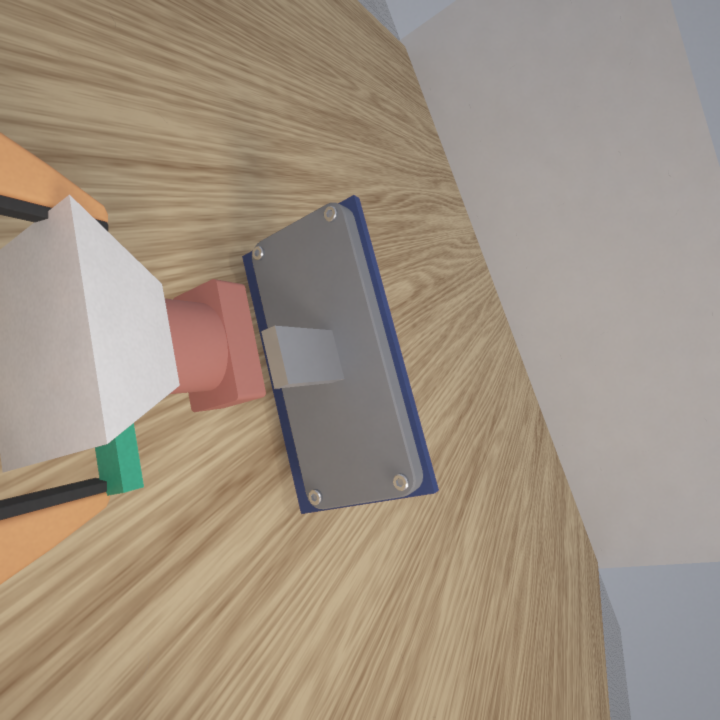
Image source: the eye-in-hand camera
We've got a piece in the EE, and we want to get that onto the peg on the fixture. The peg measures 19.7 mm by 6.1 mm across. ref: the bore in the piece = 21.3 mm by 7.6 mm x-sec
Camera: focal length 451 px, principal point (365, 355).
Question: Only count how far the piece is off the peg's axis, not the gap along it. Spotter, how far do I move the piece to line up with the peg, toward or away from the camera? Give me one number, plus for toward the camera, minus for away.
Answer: -8 mm

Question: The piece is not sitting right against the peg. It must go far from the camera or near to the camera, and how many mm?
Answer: Far from the camera, by 8 mm.

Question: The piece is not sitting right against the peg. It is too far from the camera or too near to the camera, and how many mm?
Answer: Too near to the camera, by 8 mm.

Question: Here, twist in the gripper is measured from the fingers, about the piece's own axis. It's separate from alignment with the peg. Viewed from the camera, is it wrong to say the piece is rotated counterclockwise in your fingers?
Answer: No

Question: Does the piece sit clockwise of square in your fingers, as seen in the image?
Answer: No

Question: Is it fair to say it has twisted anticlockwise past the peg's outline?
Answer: No

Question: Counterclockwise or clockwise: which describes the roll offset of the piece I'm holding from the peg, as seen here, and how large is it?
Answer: Clockwise, 2°.

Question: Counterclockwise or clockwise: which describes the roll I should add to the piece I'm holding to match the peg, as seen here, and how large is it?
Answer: Counterclockwise, 2°.

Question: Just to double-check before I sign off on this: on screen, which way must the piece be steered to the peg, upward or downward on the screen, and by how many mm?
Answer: Downward, 3 mm
